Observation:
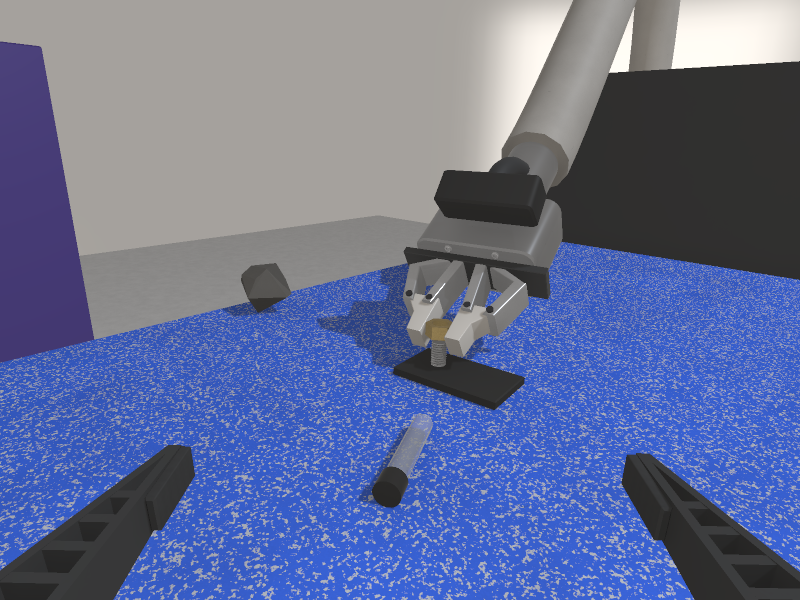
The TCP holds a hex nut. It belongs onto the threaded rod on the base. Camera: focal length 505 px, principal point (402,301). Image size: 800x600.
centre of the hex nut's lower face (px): (439,335)
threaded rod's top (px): (439,341)
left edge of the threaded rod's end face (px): (431,340)
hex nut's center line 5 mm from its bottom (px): (440,328)
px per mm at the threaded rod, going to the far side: 0.6
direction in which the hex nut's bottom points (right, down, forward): [-0.03, 0.95, 0.31]
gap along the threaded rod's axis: 3.6 mm
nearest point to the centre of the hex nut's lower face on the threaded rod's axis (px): (439,335)
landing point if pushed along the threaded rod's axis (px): (439,341)
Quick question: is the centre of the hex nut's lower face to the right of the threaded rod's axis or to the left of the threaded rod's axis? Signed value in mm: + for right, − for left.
0.0
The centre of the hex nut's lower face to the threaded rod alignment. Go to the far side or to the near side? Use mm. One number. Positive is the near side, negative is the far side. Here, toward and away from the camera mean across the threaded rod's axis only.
0.1
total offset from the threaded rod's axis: 0.1 mm
